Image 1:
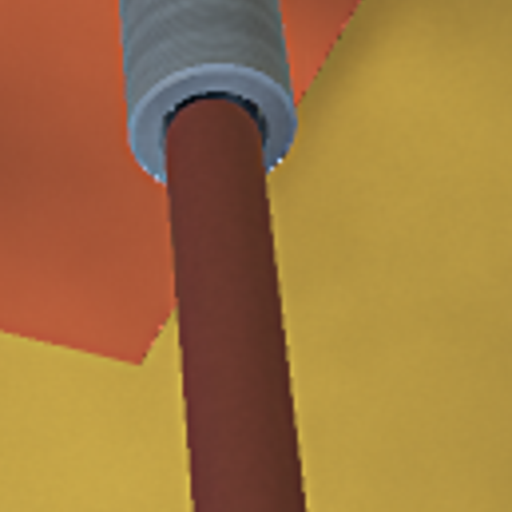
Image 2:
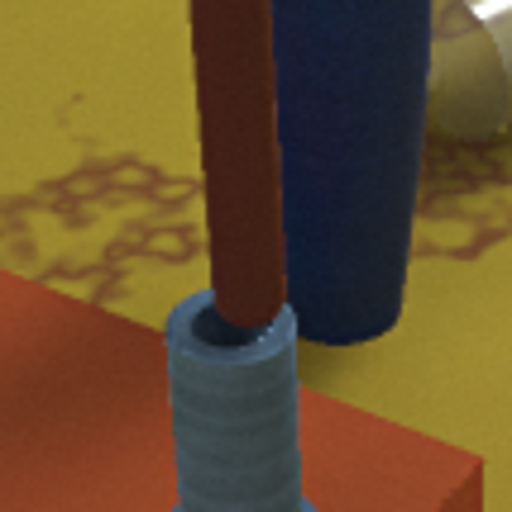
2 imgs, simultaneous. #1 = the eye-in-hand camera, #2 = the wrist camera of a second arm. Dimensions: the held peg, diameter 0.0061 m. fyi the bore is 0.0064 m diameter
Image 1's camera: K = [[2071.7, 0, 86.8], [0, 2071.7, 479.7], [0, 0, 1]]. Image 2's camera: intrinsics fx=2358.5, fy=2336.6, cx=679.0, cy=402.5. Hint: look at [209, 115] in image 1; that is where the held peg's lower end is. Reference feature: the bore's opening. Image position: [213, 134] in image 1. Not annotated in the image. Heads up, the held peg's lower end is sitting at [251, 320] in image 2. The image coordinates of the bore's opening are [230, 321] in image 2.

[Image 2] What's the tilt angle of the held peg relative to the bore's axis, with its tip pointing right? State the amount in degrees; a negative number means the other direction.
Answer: 1

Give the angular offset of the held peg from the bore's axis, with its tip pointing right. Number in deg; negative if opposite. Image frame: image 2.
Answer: 1
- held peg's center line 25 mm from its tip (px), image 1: [240, 419]
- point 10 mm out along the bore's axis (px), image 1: [225, 244]
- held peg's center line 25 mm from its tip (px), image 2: [234, 65]
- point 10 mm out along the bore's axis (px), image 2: [225, 225]
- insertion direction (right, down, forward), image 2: [-0.08, 0.76, 0.64]
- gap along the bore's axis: 0 mm
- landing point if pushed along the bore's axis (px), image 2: [251, 321]
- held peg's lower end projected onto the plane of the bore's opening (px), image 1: [209, 113]

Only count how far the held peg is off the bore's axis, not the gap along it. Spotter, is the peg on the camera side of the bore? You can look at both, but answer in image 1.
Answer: Yes

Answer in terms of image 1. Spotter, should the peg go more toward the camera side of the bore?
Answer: No
